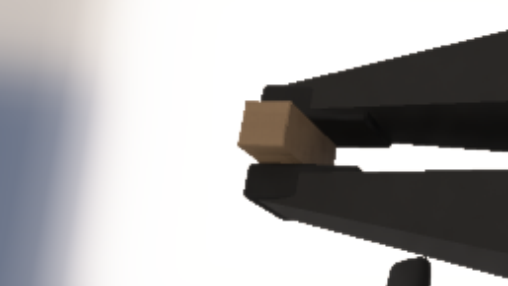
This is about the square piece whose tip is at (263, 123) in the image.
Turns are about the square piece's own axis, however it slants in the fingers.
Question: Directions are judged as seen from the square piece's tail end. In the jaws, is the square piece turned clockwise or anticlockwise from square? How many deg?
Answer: 0 deg
